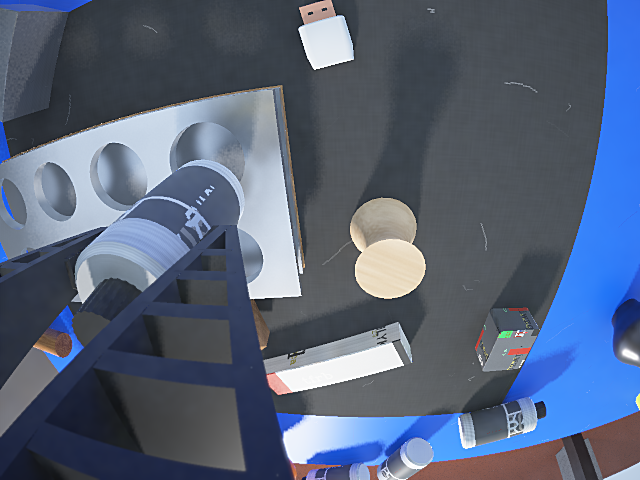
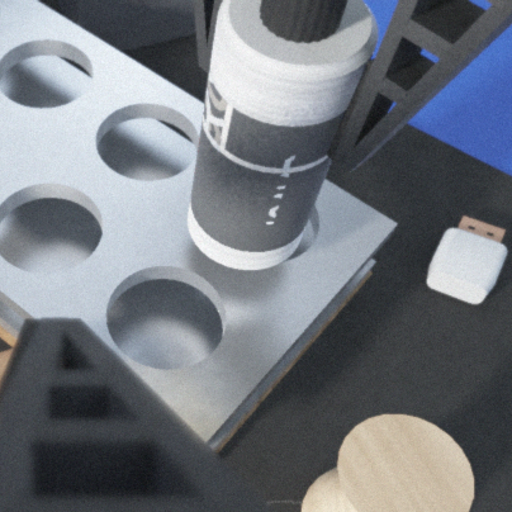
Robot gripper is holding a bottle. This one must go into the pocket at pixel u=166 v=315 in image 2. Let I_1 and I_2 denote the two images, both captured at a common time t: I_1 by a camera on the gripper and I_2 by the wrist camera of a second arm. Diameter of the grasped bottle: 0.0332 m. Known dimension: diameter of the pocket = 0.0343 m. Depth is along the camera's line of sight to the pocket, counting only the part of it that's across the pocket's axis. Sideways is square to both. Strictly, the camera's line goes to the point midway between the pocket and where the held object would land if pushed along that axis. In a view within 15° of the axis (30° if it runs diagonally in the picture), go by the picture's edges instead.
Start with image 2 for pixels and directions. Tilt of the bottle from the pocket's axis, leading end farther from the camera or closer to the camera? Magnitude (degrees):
0 degrees
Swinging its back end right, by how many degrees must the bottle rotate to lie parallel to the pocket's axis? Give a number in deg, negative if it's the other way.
0
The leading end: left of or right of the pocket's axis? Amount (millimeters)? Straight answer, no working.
17 mm right
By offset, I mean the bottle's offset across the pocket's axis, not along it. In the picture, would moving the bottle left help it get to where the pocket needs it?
Yes
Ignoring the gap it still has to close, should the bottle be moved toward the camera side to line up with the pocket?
Yes
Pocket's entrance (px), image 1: [228, 257]
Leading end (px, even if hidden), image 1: [206, 197]
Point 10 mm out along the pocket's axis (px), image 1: [223, 269]
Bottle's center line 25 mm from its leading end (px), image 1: [185, 223]
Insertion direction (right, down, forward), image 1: [0.00, -0.48, 0.88]
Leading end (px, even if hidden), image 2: [243, 226]
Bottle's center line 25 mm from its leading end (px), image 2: [259, 167]
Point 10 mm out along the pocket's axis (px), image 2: [168, 297]
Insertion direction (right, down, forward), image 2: [-0.01, 0.46, 0.89]
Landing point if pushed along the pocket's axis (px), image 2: [239, 243]
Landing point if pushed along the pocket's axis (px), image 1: [212, 190]
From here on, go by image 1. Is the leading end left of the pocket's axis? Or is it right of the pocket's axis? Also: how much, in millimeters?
22 mm left
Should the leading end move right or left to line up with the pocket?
Right
